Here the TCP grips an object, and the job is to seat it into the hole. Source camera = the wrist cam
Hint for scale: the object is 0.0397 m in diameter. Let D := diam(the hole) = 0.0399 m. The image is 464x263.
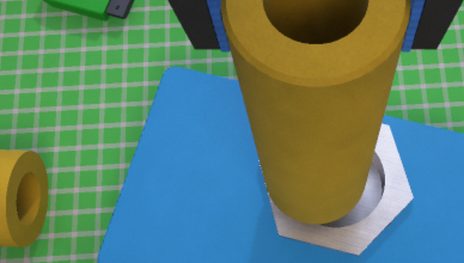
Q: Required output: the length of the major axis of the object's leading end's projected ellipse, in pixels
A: 102 px
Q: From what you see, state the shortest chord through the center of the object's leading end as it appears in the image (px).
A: 97 px
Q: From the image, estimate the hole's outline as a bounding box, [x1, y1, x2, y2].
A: [286, 132, 384, 227]
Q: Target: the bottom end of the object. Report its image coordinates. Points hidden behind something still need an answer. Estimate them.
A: (315, 174)
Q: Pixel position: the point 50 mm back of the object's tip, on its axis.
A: (315, 129)
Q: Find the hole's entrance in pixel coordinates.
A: (335, 178)
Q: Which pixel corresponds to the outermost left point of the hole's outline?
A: (285, 176)
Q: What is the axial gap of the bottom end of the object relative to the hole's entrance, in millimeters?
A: 8 mm
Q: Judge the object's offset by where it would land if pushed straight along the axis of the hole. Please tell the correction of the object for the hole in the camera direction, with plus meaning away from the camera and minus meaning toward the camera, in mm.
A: +1 mm
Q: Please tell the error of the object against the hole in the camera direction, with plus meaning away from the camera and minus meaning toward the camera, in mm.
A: -1 mm
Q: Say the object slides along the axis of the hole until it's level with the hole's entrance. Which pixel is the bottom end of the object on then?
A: (315, 179)
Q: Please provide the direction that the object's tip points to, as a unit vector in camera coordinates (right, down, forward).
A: [0.00, 0.32, 0.95]
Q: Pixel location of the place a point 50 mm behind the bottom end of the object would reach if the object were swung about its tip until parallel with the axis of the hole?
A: (315, 129)
